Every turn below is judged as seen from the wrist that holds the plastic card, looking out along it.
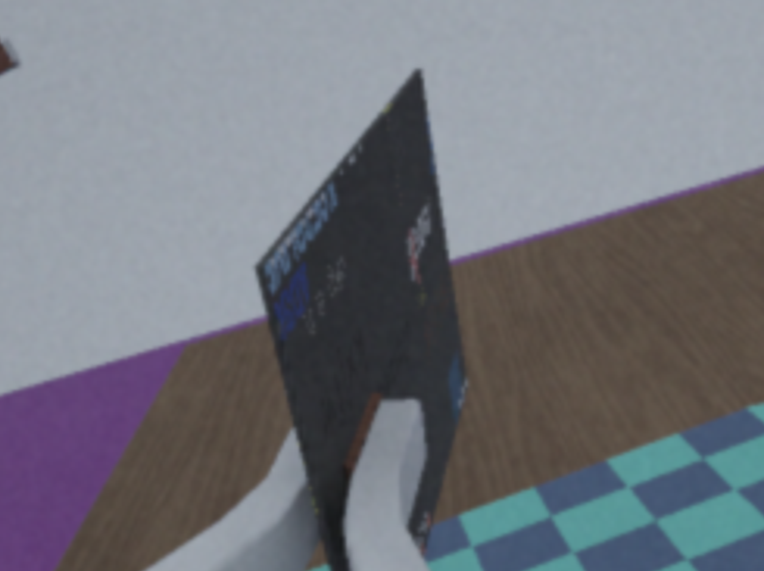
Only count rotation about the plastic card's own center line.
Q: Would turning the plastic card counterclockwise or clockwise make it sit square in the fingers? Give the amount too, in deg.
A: clockwise, 4 degrees
